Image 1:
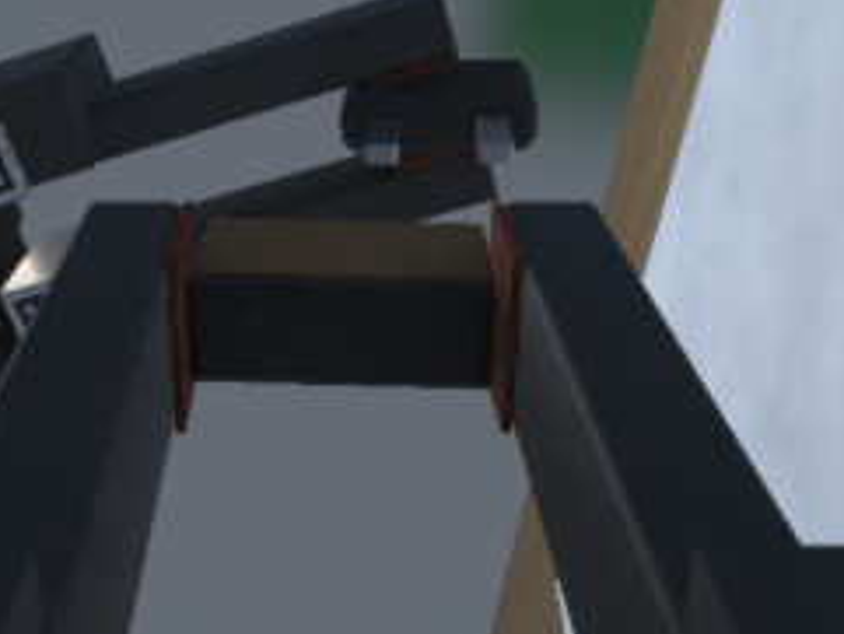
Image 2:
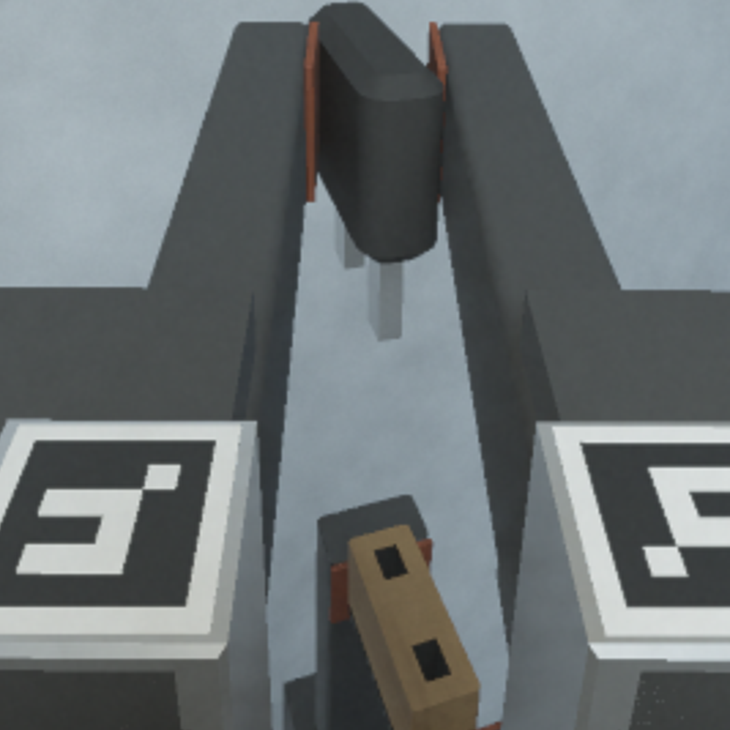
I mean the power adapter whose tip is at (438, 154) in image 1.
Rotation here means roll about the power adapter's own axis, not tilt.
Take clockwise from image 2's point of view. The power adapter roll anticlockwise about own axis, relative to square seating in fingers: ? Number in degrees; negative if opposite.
15.6

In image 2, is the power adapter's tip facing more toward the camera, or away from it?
Away
